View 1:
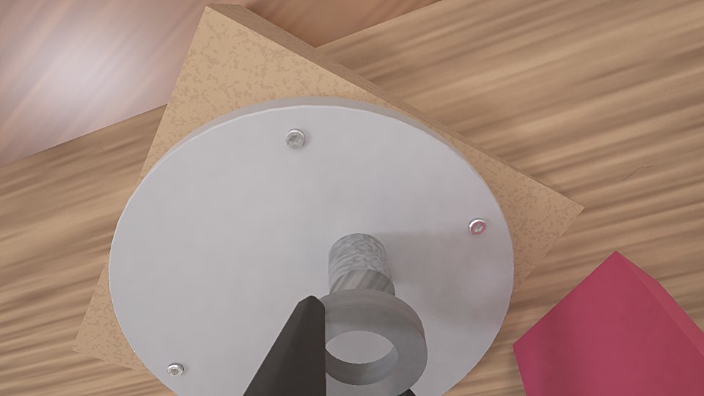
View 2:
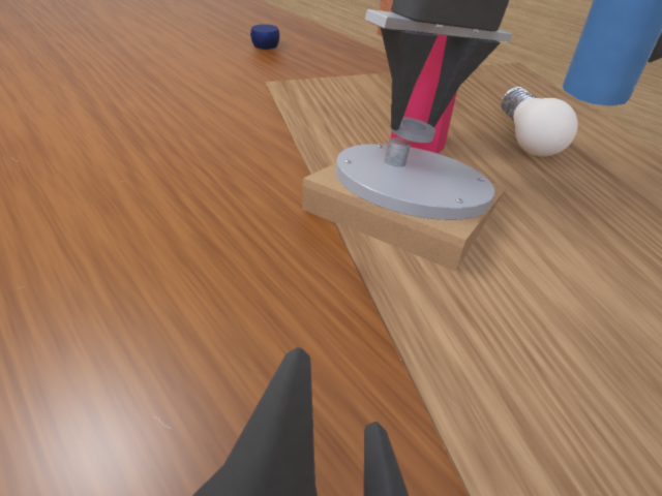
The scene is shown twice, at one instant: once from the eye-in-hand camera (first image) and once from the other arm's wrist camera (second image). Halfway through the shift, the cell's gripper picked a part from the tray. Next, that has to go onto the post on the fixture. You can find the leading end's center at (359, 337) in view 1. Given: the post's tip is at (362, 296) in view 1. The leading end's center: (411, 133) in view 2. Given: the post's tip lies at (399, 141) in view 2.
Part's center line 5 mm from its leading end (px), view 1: (359, 354)
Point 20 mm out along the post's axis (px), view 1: (370, 357)
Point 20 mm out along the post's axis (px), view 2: (406, 113)
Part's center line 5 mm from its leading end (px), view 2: (413, 127)
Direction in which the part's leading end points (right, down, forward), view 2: [-0.20, 0.81, 0.55]
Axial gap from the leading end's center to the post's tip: 7.1 mm
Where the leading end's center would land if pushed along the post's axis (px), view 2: (409, 143)
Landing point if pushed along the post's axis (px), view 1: (356, 317)

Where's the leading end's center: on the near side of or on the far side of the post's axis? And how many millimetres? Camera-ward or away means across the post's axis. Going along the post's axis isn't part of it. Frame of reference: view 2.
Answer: 0.1 mm to the near side

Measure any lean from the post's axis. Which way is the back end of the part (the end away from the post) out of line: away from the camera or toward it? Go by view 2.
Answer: Toward it
